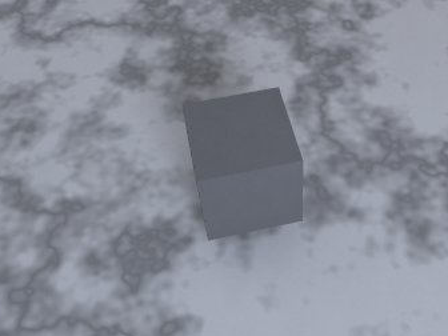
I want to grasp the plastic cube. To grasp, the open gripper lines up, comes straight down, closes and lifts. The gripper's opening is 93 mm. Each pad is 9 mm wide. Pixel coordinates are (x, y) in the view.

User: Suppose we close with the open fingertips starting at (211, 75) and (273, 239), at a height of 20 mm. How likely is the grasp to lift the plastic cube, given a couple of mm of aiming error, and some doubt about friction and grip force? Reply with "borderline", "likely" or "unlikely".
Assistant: likely
